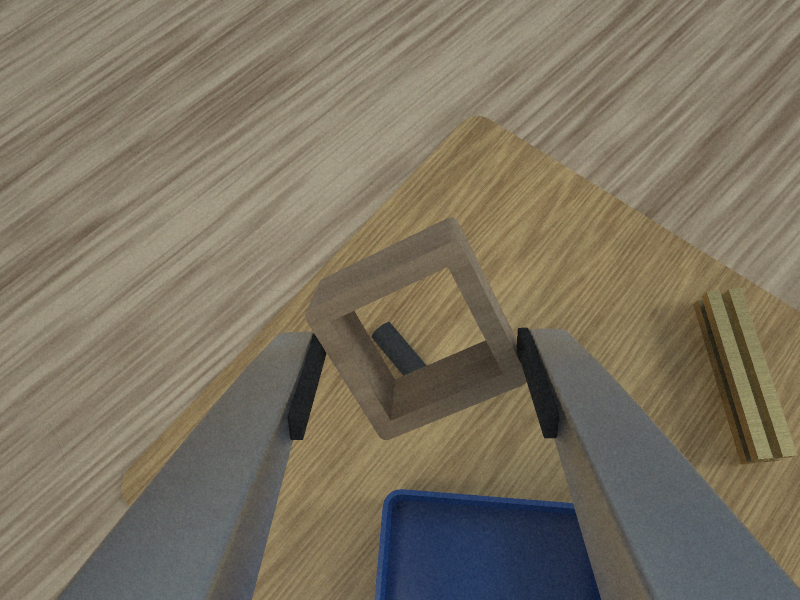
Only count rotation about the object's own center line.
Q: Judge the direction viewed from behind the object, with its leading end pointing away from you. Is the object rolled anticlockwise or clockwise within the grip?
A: anticlockwise
